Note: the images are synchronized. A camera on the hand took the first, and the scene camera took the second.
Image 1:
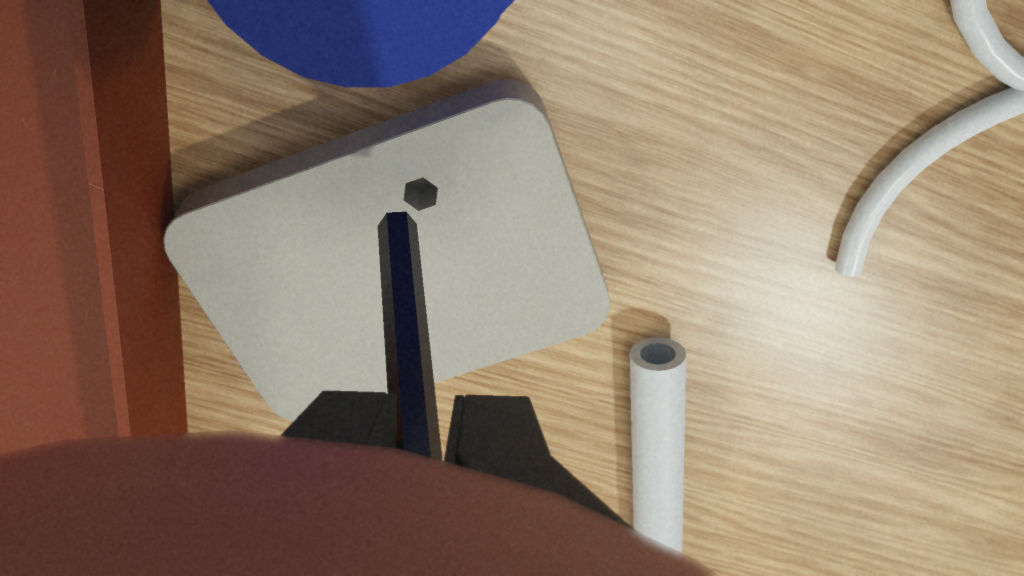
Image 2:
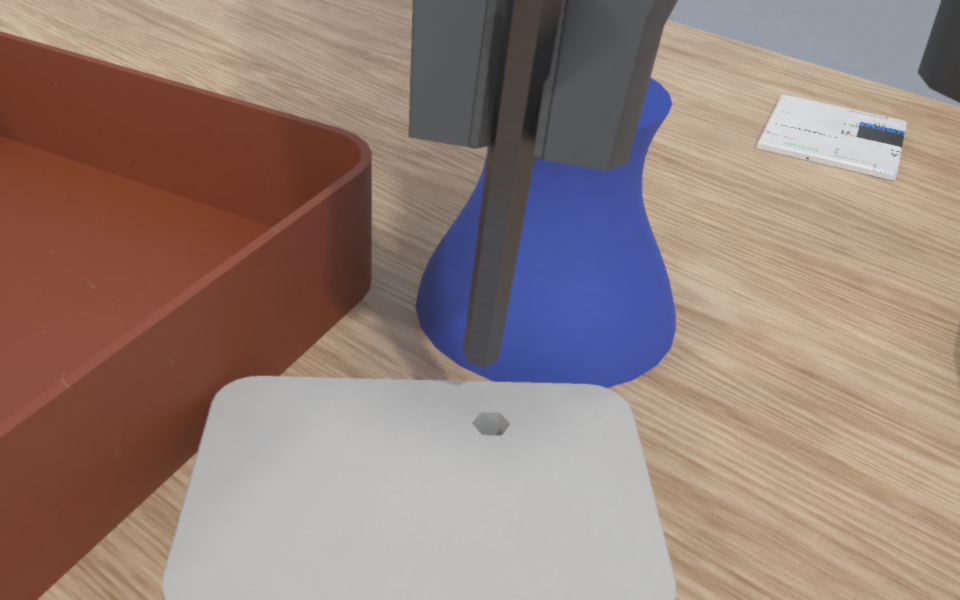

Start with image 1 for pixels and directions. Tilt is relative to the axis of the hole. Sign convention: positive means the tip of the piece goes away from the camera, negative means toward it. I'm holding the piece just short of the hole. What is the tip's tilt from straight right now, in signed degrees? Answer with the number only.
-13

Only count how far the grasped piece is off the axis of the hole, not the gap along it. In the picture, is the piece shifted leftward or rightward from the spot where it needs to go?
It's shifted leftward.

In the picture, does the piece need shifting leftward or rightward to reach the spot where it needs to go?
It needs shifting rightward.

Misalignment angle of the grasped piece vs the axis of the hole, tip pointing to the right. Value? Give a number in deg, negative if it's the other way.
-8

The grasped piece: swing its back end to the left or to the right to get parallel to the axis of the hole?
left

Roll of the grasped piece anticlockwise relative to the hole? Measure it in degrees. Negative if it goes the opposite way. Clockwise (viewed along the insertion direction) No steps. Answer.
-22

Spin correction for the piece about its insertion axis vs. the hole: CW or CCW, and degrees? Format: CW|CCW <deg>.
CCW 22

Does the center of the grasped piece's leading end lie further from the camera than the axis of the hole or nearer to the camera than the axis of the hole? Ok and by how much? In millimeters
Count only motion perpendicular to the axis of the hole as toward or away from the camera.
nearer, 0.8 mm

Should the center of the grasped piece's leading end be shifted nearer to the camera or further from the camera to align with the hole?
further
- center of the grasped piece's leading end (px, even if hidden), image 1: (397, 223)
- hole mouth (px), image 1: (420, 194)
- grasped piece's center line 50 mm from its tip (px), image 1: (415, 435)
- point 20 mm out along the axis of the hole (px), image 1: (416, 239)
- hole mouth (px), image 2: (491, 423)
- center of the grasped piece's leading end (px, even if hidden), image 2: (480, 353)
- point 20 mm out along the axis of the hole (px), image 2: (498, 346)
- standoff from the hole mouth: 16.1 mm
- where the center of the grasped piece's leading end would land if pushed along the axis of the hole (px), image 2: (475, 414)
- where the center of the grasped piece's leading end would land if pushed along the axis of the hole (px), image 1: (402, 188)

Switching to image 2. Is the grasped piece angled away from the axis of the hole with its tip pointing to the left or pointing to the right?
left

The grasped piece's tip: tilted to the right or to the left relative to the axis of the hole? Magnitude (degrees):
left, 3 deg
